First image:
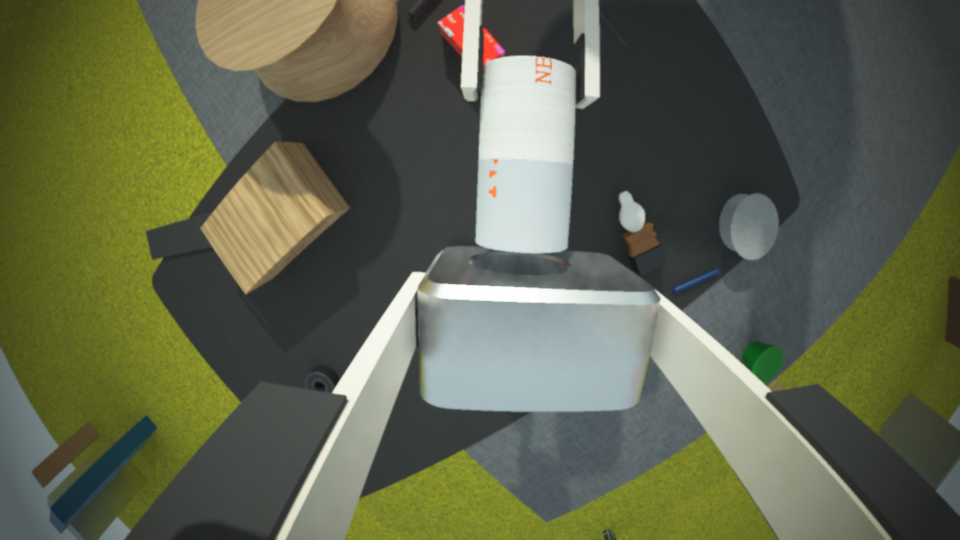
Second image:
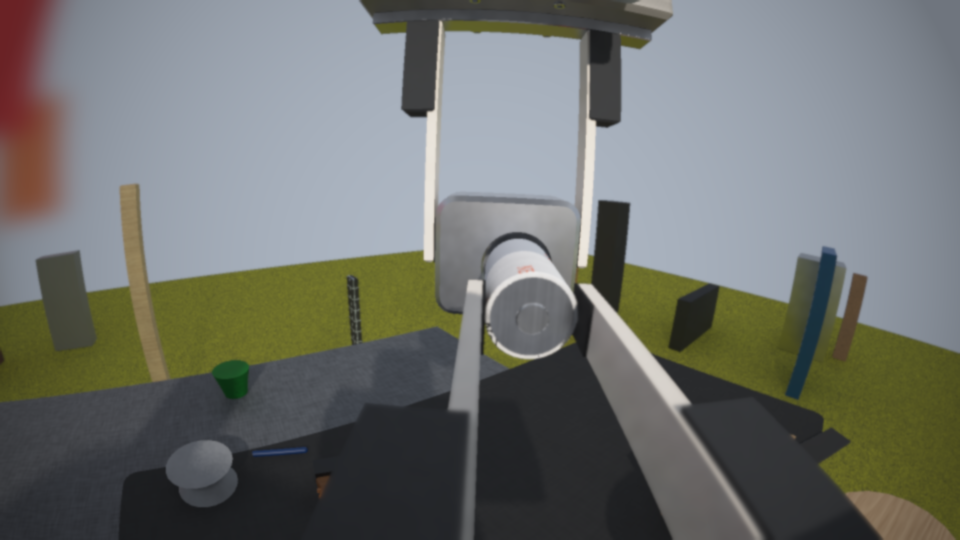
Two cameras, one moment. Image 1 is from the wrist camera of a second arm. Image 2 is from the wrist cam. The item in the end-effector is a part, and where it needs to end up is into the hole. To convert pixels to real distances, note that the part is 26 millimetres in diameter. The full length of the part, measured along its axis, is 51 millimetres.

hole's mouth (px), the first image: [520, 261]
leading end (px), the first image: [521, 244]
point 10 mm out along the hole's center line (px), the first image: [522, 227]
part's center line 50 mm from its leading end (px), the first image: [529, 69]
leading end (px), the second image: [517, 270]
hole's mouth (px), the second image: [516, 267]
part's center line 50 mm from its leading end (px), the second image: [532, 318]
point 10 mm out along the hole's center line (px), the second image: [518, 274]
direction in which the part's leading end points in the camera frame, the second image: [0.02, -0.26, 0.97]
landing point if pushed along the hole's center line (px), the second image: [516, 267]
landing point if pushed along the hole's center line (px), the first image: [520, 261]
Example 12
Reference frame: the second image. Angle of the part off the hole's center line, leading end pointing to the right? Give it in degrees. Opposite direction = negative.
0
